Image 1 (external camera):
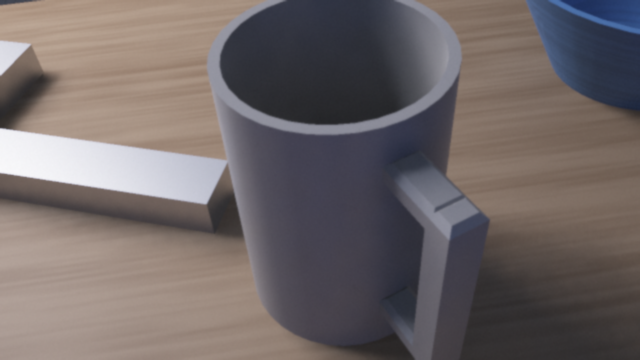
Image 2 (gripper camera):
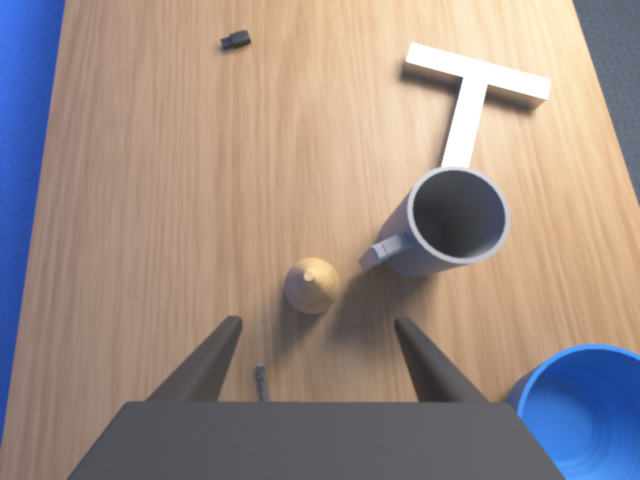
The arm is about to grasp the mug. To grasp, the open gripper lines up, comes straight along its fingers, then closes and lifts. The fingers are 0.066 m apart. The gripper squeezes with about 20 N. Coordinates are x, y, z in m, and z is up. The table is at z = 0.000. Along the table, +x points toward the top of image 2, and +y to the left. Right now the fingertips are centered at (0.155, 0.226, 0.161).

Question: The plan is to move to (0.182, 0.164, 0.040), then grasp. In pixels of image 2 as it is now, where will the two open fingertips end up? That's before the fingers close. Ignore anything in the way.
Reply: (351, 281) and (427, 282)

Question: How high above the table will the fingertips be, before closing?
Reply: 0.040 m

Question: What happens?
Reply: The fingers miss it, and close on air.

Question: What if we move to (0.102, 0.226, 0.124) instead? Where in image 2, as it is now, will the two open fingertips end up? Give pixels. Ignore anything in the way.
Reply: (254, 425) and (381, 425)

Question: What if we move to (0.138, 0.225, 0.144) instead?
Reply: (251, 359) and (389, 359)

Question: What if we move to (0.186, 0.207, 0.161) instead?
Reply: (287, 253) and (431, 253)

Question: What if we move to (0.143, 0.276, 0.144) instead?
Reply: (146, 347) and (282, 348)
